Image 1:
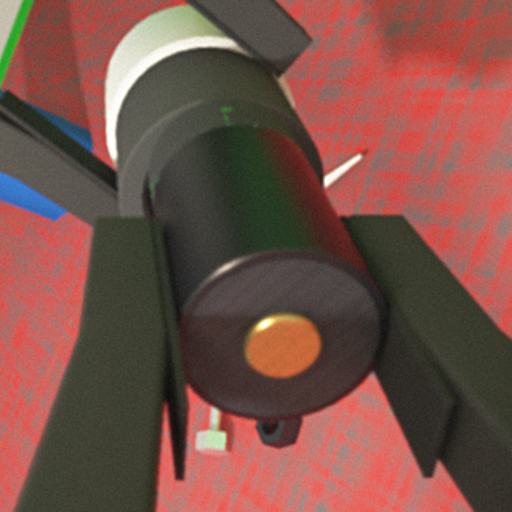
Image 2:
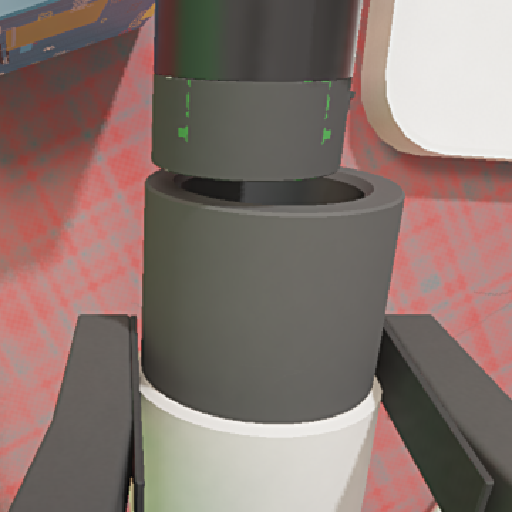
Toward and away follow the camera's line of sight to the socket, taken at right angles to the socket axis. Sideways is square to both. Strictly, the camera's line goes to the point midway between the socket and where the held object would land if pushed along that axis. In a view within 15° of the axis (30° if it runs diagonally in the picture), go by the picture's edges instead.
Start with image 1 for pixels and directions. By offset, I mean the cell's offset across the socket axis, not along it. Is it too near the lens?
Yes
